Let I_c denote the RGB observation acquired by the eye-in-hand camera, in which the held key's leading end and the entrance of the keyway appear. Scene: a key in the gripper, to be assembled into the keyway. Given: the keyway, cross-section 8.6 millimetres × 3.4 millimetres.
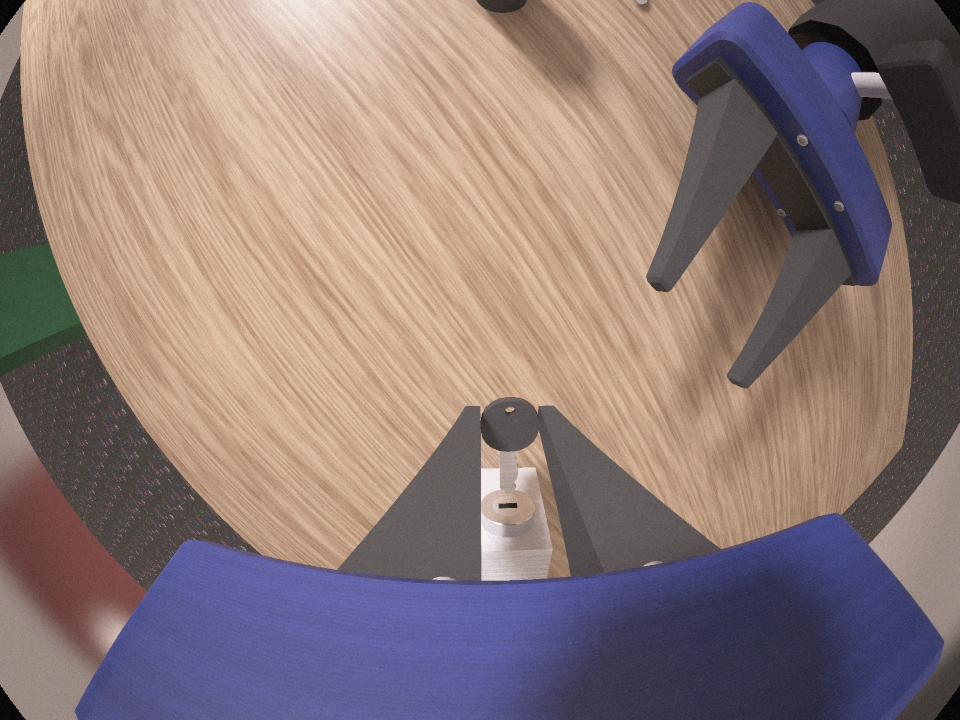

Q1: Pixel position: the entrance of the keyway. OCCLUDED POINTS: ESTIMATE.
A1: [507, 505]

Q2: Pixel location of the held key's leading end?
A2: [508, 491]

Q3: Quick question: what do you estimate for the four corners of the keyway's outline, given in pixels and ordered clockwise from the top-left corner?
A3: [498, 503], [516, 503], [517, 507], [498, 508]

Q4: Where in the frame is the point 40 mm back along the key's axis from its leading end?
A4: [509, 410]

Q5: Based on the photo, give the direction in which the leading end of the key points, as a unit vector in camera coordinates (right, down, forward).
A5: [0.03, 0.94, 0.34]

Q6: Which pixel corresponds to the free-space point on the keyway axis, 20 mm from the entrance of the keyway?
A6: [509, 471]

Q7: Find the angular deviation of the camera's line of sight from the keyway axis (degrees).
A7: 47.3°

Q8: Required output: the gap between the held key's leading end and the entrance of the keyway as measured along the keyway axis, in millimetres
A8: 9.9 mm

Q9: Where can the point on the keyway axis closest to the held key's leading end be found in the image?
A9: [508, 489]

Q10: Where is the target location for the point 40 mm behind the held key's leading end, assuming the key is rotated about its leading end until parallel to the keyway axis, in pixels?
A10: [512, 410]

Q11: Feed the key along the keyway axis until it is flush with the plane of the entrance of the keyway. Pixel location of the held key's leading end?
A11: [507, 507]

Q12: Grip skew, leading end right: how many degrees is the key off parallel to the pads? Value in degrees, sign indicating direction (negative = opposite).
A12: 1.6

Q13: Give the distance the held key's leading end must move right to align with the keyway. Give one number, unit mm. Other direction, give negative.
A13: 0.0

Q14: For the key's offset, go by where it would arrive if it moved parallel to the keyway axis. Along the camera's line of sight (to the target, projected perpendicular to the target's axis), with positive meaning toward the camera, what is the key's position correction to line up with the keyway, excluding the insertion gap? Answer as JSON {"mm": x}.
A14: {"mm": -1.1}

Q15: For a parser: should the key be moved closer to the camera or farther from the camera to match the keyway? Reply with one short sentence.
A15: It should be moved farther from the camera.
